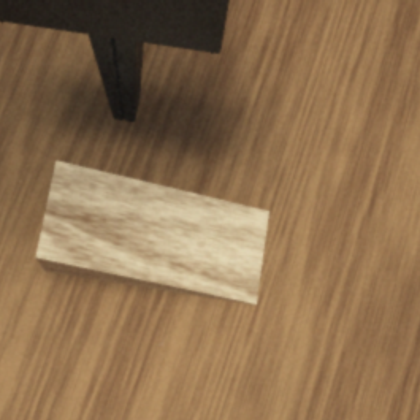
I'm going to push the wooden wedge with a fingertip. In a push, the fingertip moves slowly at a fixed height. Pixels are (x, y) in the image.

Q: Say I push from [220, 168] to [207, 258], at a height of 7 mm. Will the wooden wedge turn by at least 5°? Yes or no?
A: Yes
